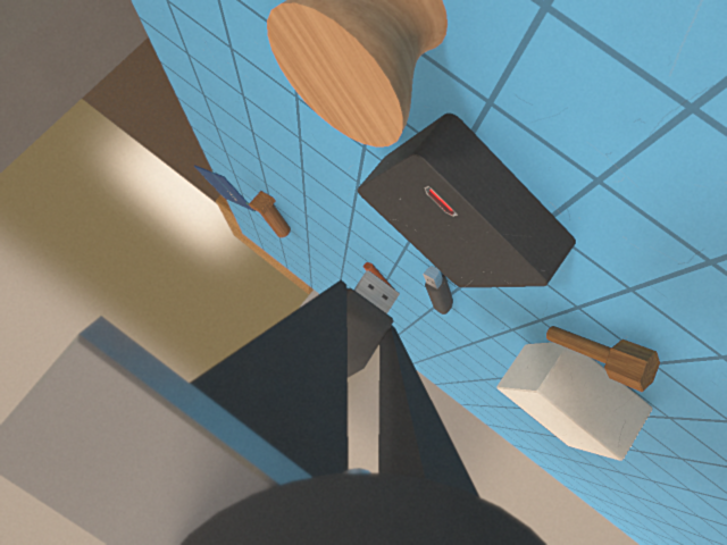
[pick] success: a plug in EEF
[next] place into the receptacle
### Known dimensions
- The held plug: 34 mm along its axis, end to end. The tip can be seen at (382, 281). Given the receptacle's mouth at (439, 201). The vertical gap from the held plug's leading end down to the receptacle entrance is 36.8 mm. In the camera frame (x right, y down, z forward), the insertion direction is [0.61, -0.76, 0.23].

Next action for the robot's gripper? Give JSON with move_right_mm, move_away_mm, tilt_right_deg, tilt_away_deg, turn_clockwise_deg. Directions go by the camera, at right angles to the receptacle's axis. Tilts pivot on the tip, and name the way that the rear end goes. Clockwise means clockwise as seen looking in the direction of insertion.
{"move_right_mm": -1.6, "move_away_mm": -0.5, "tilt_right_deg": -5, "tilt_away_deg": -1, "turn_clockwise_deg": 0}
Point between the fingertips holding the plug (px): (363, 307)
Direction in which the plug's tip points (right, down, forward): [0.54, -0.82, 0.21]
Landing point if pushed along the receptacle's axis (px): (443, 205)
